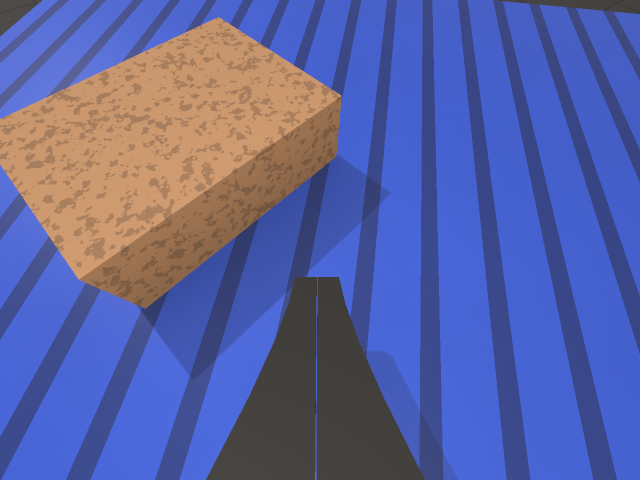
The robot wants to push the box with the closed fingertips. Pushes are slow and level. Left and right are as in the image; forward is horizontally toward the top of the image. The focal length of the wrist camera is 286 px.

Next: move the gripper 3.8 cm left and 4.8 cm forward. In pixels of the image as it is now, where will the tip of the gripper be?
(219, 170)

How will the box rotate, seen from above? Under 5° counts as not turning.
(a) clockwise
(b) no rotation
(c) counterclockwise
b

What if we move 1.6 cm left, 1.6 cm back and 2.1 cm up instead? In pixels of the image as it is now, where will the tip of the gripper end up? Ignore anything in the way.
(242, 333)

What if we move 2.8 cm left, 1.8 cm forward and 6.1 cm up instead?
(129, 55)
